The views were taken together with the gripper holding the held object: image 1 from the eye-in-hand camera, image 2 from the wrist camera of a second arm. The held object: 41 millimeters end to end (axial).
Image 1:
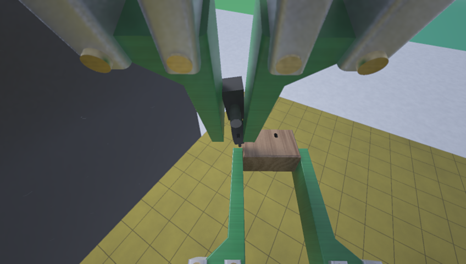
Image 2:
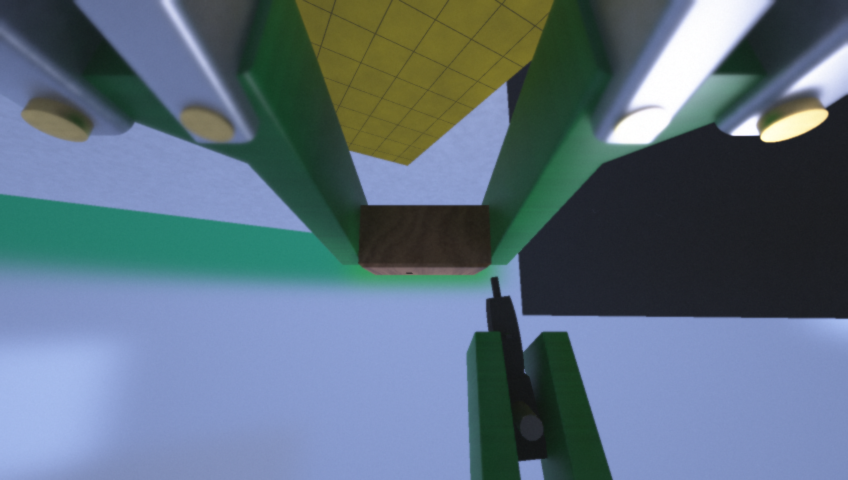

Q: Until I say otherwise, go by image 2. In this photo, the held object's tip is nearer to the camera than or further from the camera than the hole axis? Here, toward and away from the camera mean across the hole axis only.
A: Nearer
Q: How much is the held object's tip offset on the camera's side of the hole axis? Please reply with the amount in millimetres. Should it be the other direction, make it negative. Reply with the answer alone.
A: 7.9
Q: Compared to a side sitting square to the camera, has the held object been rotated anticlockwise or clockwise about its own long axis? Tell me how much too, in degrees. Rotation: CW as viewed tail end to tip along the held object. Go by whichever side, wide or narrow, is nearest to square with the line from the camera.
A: Hard to tell from this view: probably between 31° clockwise and 3° anticlockwise. A closer look or another angle would help.
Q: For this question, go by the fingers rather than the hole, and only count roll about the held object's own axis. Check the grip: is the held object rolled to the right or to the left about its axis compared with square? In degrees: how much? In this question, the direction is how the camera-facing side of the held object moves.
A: Can't tell exactly from this view: somewhere between 16° left and 19° right. I'd look again from closer, or from another side.
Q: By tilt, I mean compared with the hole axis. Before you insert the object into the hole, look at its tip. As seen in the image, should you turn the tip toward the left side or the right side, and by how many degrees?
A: The right side, 7 degrees
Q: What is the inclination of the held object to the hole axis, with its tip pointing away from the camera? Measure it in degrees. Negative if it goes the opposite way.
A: 1
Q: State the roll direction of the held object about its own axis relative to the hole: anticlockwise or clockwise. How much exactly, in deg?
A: Hard to tell from this view: somewhere between 6° clockwise and 29° anticlockwise. A closer look or another angle would help.
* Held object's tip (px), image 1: (239, 144)
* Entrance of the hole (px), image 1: (275, 135)
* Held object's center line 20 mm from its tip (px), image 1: (236, 120)
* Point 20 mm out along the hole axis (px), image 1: (282, 110)
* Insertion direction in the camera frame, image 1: [-0.01, 0.71, 0.71]
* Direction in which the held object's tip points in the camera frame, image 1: [0.11, 0.68, 0.72]
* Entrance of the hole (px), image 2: (409, 273)
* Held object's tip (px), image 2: (494, 277)
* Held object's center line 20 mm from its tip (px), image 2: (507, 357)
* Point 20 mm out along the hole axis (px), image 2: (408, 344)
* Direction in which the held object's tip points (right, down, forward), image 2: [-0.12, -0.96, 0.24]
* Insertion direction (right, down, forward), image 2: [0.00, -0.98, 0.21]
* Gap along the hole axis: 2.0 mm
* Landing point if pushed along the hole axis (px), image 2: (493, 269)
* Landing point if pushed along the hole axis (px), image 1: (239, 147)
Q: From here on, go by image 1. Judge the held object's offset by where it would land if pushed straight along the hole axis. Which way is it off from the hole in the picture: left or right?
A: Left
